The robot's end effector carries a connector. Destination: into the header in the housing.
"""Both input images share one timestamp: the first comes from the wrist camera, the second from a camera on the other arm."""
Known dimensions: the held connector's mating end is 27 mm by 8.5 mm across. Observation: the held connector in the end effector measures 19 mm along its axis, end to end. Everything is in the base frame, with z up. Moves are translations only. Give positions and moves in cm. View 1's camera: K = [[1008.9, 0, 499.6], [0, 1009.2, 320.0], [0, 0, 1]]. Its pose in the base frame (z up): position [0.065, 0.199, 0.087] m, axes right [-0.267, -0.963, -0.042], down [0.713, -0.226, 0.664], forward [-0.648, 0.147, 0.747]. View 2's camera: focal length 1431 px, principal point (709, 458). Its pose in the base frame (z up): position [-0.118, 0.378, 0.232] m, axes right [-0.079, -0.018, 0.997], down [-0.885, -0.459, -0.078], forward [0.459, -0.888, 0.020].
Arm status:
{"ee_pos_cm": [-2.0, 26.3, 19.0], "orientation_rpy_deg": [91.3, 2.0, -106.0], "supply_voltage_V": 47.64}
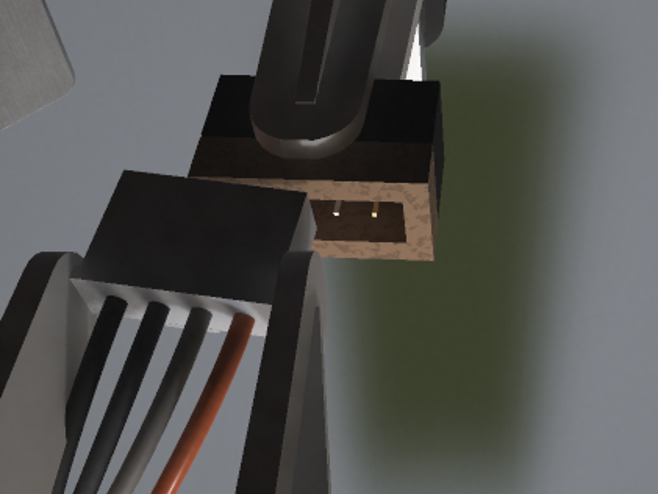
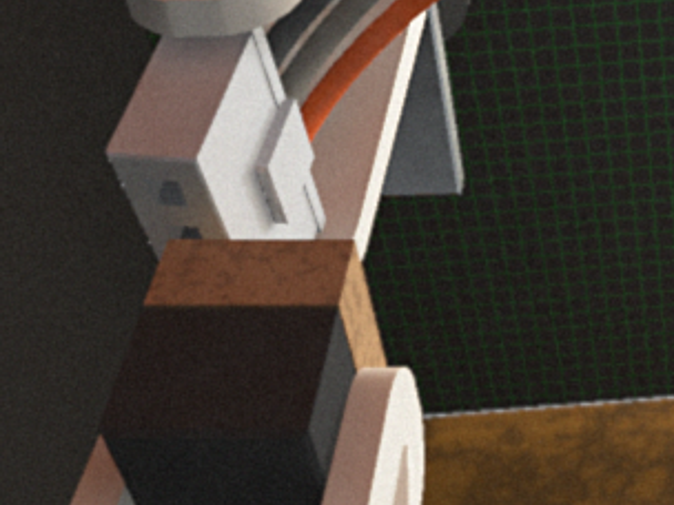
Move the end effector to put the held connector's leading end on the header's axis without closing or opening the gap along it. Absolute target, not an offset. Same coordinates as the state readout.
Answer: [-2.3, 25.1, 19.8]
